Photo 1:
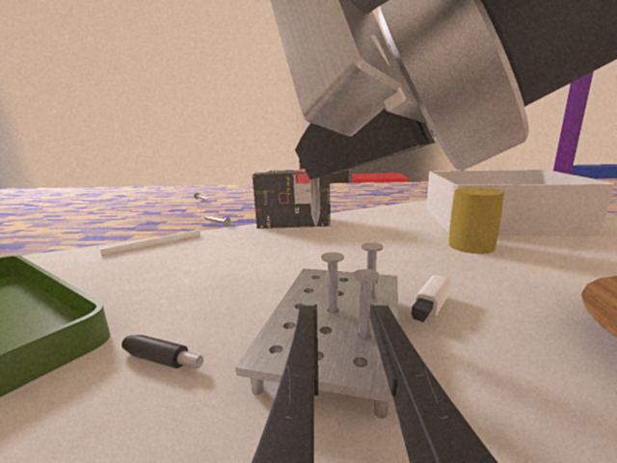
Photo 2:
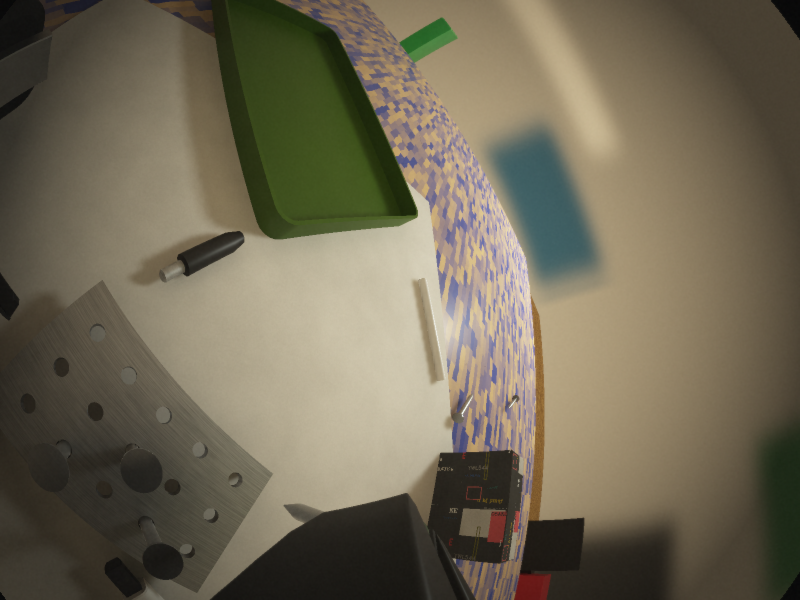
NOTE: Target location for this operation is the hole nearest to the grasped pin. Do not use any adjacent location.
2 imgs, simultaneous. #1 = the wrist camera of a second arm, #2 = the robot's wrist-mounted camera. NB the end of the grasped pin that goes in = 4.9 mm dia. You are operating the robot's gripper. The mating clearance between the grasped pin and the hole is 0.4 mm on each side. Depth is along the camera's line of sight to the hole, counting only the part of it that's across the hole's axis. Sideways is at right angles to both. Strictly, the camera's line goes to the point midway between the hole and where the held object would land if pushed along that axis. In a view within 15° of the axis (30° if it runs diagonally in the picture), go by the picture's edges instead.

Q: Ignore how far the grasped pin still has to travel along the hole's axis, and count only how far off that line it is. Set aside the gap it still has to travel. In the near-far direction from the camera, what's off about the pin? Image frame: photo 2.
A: It's too far from the camera.
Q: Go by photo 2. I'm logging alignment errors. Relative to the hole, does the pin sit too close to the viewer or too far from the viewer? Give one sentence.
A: It sits too far from the viewer.
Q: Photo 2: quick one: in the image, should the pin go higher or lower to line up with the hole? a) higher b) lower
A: a
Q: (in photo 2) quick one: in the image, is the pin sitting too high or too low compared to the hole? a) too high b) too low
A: b
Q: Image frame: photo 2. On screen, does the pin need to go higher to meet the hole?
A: Yes
